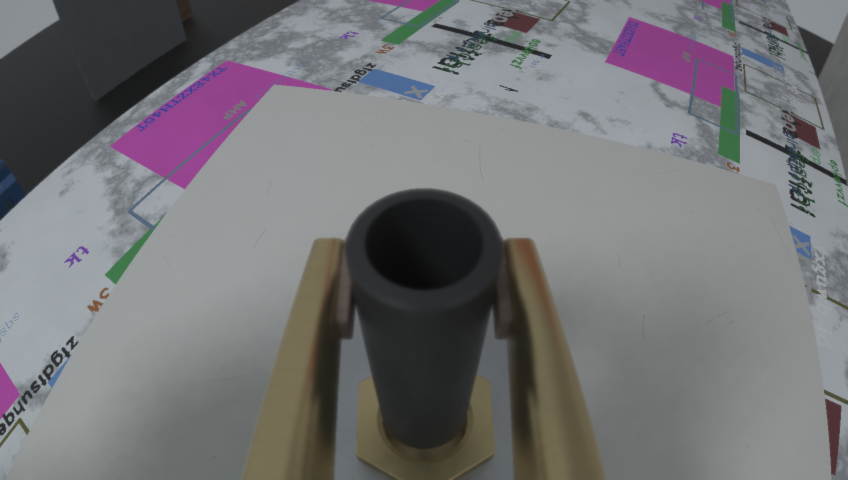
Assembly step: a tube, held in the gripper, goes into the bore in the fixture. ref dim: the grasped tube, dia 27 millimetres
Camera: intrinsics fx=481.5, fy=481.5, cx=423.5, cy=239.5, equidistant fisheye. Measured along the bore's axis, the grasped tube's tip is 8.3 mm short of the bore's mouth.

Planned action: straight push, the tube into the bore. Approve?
Yes. It's lined up and straight, so push it straight in.
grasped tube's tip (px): (423, 408)
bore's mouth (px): (425, 417)
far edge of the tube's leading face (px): (424, 370)
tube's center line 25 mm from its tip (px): (423, 377)
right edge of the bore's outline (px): (468, 417)
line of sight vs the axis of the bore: 19 deg
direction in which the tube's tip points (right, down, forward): [0.00, 0.64, 0.77]
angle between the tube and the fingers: 90 deg
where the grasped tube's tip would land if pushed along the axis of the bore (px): (423, 416)
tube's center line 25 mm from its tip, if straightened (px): (423, 377)
